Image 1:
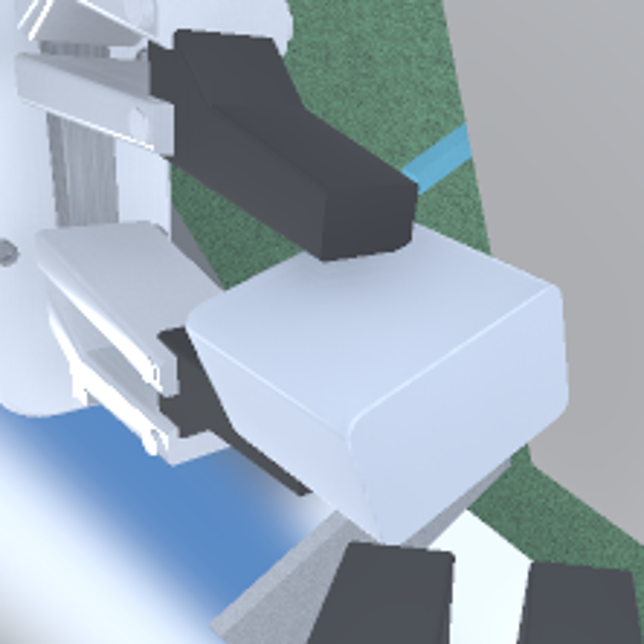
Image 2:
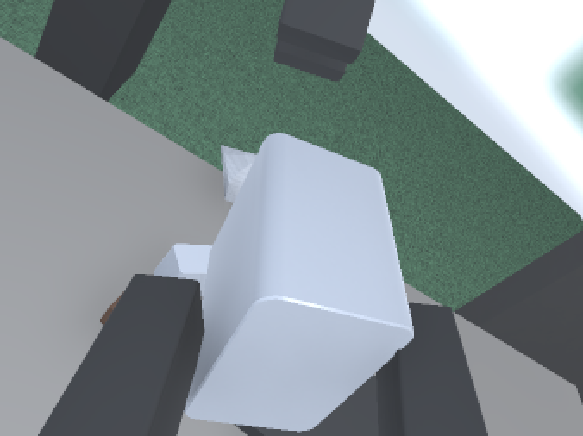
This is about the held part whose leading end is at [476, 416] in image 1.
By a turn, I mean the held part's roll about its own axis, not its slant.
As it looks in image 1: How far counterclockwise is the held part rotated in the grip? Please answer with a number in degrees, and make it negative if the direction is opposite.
20.0

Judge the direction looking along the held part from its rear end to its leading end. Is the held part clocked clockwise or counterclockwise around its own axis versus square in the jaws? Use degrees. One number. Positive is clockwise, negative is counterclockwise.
20.0

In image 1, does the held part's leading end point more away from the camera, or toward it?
Toward

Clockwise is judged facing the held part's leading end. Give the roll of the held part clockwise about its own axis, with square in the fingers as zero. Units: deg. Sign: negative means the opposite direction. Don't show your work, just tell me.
-20.0

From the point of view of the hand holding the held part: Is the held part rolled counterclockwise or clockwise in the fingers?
Clockwise
